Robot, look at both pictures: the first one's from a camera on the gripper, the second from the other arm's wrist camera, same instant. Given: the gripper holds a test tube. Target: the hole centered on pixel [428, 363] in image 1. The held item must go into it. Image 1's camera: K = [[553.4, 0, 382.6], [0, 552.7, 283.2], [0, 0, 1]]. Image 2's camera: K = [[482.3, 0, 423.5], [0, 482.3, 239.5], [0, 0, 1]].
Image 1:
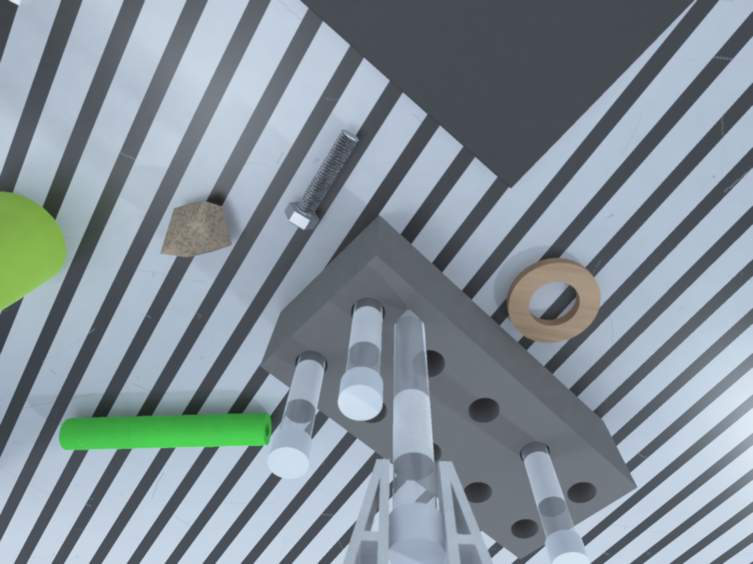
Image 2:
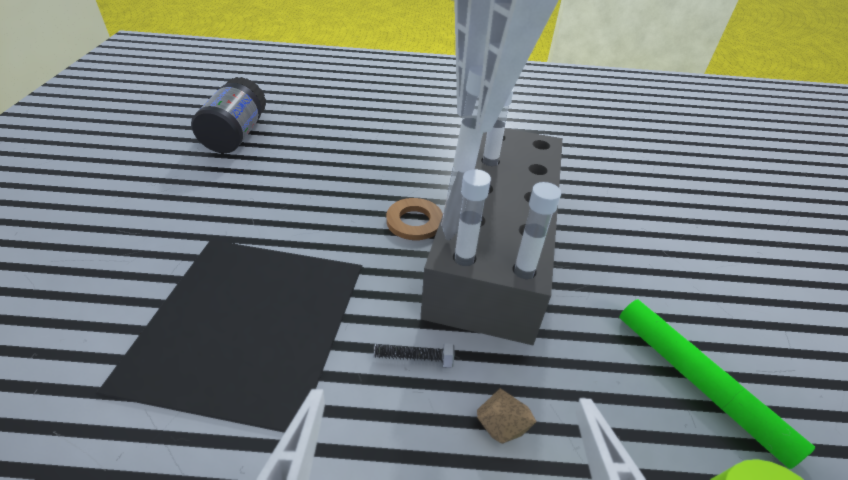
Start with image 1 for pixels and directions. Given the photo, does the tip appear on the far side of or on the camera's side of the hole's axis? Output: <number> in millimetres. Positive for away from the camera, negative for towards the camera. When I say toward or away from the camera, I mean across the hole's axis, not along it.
-24.9
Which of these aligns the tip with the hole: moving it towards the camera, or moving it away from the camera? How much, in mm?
Away, 24.9 mm
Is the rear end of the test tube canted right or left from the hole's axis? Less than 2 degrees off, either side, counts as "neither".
neither
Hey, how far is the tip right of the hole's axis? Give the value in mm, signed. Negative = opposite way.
-6.2
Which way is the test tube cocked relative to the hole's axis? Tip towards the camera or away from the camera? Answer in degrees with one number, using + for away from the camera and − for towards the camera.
-5
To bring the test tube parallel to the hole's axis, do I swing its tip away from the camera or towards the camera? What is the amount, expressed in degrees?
Away, 5 degrees
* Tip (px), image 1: (408, 312)
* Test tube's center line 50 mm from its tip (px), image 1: (411, 406)
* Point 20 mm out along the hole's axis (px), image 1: (431, 395)
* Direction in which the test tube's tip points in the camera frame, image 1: [0.02, -0.52, 0.85]
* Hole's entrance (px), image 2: (474, 220)
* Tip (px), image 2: (448, 238)
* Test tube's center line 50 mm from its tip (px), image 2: (464, 163)
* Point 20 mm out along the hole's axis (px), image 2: (478, 193)
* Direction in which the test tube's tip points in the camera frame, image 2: [-0.13, 0.75, 0.65]
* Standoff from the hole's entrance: 1.8 mm
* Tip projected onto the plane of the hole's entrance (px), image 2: (448, 241)
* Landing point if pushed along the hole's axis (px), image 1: (408, 310)
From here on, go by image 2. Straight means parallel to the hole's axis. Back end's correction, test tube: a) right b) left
b
